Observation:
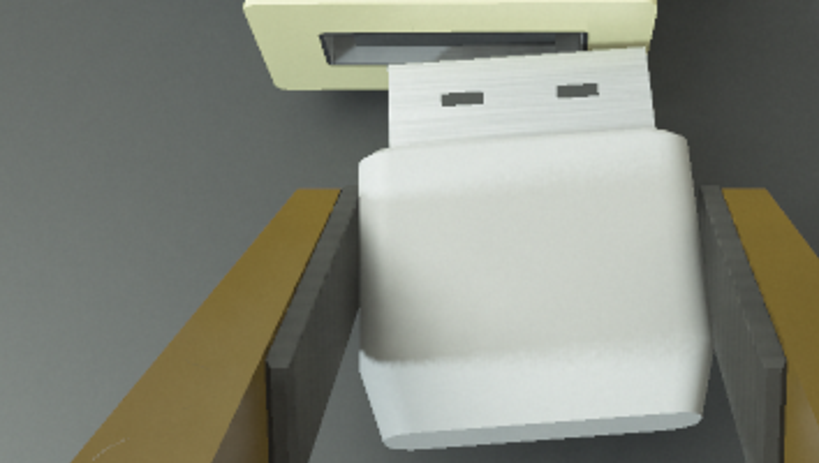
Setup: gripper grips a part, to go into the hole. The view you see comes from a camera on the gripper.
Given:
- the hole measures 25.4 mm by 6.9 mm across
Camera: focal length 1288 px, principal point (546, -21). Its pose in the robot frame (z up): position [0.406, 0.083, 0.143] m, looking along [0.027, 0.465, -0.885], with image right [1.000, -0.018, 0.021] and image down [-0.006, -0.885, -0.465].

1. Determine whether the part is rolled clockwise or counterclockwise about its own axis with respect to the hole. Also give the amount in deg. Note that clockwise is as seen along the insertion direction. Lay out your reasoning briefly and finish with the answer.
Across its leading end, its midline runs from (391, 77) to (643, 60)
Matched to the hole, that would run from (391, 76) to (642, 61)
So it's rolled about 1° counterclockwise
So: Counterclockwise, 1°
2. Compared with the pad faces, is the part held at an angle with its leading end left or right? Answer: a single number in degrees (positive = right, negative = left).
-4
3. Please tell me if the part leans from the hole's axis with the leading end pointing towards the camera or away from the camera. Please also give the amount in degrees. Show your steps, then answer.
If it were straight, the part would be seen about 66° from end-on
It's seen about 65° from end-on
Its tail end leans 66 - 65 = 1° towards the camera, so its leading end points away from the camera
So: Away, 1°
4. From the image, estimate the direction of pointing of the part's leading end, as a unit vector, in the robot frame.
[-0.06, 1.00, -0.03]
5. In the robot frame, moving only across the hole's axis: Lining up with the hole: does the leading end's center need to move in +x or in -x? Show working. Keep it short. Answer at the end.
Move right ≈ -6.2 mm, along [1.00, 0.00, -0.02]
Move away from the camera ≈ 0.1 mm, along [-0.02, 0.00, -1.00]
x: -6.2 × 1.0 + 0.1 × -0.02 = -6.2 mm
So: -x
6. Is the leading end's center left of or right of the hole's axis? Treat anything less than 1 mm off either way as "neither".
Right
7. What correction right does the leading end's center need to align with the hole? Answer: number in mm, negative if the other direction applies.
-6.2
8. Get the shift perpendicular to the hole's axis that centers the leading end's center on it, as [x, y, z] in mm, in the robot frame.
[-6.2, 0.0, 0.0]
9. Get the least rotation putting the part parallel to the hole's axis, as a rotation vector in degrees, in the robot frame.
[2, 0, -3]
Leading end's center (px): (517, 68)
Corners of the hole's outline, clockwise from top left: (323, 35), (583, 33), (580, 61), (332, 63)
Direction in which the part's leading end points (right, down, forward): [-0.07, -0.87, 0.49]
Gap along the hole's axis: 2.2 mm
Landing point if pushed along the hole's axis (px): (517, 48)
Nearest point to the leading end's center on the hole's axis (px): (455, 69)
